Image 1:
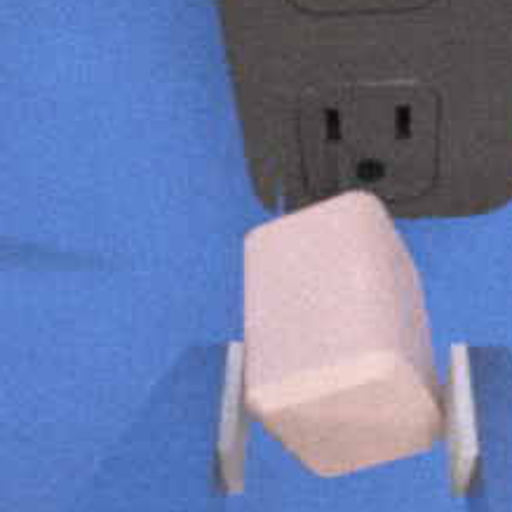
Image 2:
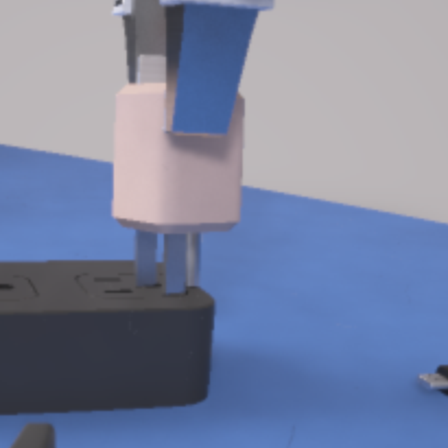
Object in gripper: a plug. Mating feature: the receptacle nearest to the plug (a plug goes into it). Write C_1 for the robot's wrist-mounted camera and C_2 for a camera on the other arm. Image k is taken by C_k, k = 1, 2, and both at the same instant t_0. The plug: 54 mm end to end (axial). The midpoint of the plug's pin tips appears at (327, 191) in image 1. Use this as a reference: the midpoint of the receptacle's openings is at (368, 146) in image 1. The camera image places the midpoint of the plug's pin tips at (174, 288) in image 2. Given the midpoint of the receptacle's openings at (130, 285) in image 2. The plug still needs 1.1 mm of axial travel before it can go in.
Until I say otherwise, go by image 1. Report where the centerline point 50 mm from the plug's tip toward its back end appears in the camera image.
(349, 410)
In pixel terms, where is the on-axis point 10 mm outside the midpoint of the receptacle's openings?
(369, 182)
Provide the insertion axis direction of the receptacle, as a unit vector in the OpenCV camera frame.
[0.01, -0.77, 0.64]
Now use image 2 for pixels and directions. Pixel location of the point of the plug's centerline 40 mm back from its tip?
(179, 138)
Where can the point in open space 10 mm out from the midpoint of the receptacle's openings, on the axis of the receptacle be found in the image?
(132, 249)
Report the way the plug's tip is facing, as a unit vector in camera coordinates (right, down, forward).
[-0.03, 0.99, 0.13]
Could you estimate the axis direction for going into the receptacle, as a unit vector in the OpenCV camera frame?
[-0.06, 0.98, 0.21]
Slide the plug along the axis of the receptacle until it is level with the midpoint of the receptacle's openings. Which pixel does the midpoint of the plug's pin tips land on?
(173, 292)
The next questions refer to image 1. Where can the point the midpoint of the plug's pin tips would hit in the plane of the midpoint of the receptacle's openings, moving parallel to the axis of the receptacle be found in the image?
(327, 188)
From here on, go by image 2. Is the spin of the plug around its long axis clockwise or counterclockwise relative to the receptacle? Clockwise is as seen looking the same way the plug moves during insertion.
Counterclockwise
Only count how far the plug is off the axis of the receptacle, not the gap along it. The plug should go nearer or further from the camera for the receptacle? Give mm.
Further, 5.2 mm.
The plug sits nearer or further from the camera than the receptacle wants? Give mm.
Nearer, 5.2 mm.
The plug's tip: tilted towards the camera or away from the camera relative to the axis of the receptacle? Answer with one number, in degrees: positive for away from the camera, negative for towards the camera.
-4.8
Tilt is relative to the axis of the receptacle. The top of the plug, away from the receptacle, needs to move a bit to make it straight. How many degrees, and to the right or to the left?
1.5° to the right
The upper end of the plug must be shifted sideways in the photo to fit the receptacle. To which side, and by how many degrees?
Right, 1.5°
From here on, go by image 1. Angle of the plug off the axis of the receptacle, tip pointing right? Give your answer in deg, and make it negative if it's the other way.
-5.0
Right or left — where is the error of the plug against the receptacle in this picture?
Left
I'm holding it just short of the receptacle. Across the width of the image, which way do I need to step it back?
To the right.
